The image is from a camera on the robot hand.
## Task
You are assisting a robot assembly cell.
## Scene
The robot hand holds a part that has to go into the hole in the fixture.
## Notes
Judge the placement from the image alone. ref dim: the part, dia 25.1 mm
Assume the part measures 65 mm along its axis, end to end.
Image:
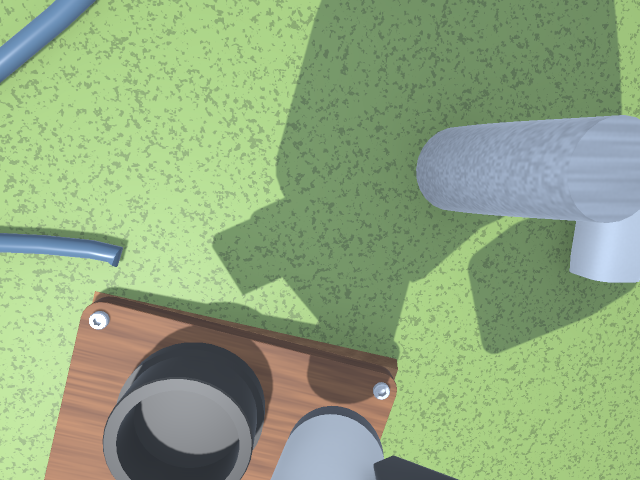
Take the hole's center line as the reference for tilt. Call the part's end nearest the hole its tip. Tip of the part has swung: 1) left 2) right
2
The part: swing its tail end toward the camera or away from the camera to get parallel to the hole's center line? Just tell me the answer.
away
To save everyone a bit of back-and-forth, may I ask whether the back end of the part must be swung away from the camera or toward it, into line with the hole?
Away
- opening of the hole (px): (178, 446)
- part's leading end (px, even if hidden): (334, 452)
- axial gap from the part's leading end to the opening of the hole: 4.9 mm
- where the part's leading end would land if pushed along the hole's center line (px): (332, 440)
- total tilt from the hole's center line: 17 degrees
